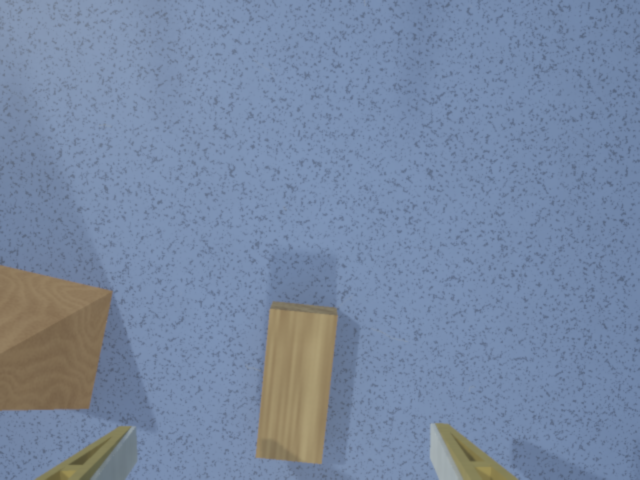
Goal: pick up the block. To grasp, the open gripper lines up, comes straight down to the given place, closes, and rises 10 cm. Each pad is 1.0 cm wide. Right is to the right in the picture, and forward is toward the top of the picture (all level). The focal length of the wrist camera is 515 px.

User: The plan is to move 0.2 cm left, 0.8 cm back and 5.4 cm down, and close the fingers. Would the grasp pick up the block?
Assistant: Yes

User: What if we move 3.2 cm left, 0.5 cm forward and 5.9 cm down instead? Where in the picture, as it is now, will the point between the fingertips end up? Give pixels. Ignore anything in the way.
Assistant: [213, 358]

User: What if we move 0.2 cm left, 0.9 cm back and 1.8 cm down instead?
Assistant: [282, 441]

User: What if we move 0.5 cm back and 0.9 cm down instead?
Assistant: [285, 443]
